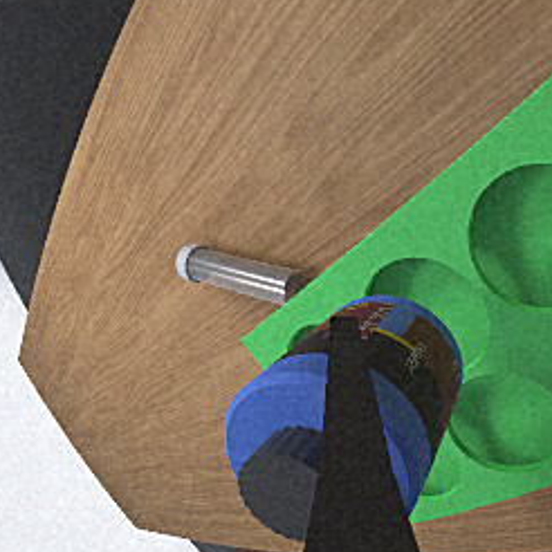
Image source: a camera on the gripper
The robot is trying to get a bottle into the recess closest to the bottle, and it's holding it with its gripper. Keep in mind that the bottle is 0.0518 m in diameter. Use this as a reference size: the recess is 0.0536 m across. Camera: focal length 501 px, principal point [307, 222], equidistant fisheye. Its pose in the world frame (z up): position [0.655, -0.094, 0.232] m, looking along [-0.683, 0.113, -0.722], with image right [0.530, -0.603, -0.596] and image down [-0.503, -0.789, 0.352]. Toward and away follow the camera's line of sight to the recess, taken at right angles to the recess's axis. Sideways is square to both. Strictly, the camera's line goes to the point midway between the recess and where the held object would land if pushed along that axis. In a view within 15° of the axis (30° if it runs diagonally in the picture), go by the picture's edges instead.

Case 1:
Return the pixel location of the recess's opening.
[423, 321]
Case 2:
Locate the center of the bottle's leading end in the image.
[389, 365]
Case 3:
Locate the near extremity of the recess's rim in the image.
[459, 273]
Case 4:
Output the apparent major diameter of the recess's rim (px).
134 px
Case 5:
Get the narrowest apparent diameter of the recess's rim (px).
111 px
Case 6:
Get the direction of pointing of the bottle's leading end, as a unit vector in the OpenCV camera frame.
[0.43, -0.16, 0.89]
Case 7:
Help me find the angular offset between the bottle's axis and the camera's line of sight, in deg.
30°
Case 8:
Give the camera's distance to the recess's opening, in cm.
19.8 cm
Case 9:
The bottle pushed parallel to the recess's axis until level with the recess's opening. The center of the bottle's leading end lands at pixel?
[423, 321]
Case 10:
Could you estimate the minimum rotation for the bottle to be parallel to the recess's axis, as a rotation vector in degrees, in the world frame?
[2, -12, 0]
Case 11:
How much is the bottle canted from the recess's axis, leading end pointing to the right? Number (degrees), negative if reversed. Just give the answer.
-2
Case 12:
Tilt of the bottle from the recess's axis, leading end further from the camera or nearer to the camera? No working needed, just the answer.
further
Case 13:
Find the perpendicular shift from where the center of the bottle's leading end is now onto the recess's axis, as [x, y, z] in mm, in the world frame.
[0.3, 0.2, 0.0]
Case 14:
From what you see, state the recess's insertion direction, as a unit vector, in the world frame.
[-0.10, 0.00, -1.00]
